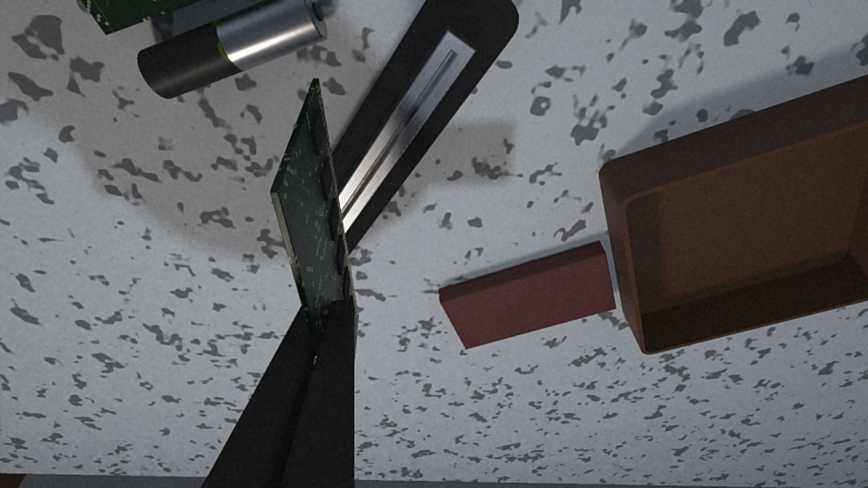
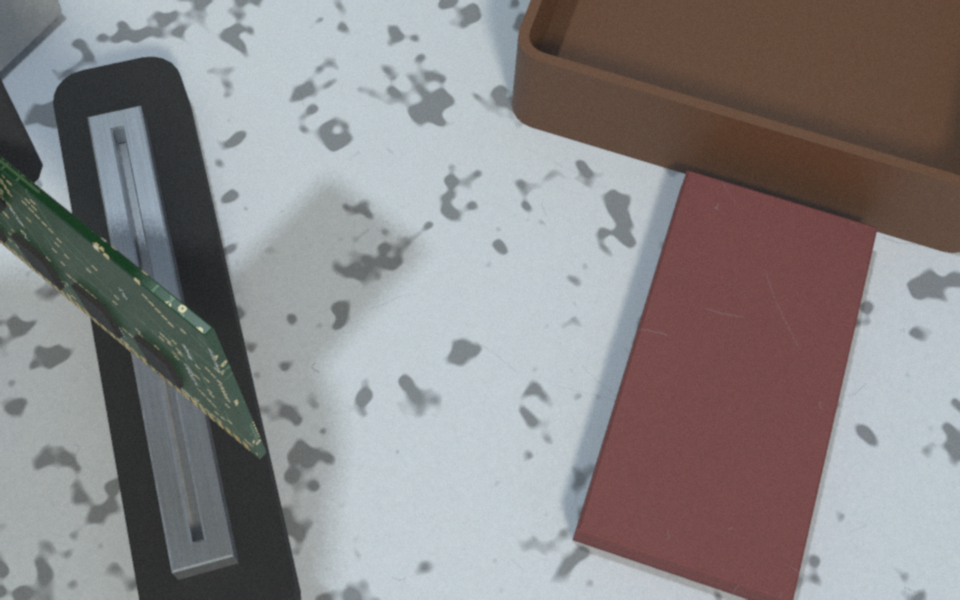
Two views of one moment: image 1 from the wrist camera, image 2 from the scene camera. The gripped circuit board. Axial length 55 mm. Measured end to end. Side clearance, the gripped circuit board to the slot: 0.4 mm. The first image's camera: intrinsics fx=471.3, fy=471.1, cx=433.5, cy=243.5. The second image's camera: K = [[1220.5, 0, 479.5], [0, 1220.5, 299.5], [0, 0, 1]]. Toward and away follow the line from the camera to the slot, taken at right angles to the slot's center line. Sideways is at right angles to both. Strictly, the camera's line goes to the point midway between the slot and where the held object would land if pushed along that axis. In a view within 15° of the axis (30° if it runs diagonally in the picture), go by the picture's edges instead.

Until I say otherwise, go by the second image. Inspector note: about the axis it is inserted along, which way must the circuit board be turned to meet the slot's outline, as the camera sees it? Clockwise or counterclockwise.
clockwise
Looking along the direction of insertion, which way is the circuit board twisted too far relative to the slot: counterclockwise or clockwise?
counterclockwise
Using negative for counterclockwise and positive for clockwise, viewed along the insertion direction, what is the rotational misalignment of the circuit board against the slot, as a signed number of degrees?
-35.1°
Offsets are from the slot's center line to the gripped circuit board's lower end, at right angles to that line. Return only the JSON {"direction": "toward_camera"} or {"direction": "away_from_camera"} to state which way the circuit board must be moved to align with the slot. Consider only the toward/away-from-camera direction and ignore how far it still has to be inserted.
{"direction": "away_from_camera"}
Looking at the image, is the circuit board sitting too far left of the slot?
Yes
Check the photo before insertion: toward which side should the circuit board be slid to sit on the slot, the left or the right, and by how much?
The right, 11.7 mm
